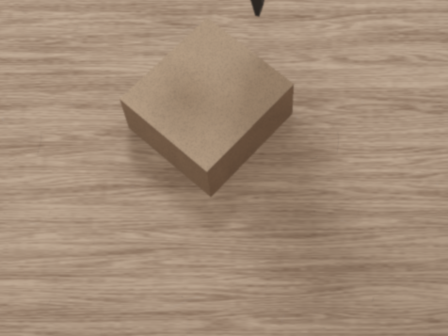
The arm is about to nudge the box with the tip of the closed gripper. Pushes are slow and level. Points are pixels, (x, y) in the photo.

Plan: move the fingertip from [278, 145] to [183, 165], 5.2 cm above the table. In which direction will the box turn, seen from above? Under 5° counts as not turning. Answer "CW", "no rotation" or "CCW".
CW
